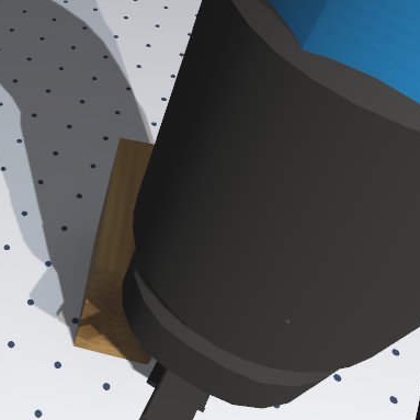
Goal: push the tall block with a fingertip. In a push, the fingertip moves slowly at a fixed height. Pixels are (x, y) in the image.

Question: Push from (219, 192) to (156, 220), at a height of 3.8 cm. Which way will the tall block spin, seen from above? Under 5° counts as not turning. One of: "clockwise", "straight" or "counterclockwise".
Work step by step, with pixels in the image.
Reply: In the image, it goes mostly left.
The center of mass is at (134, 257).
The push's line passes above the center of mass.
Pushing left, above the center of mass, turns it counterclockwise.
Answer: counterclockwise
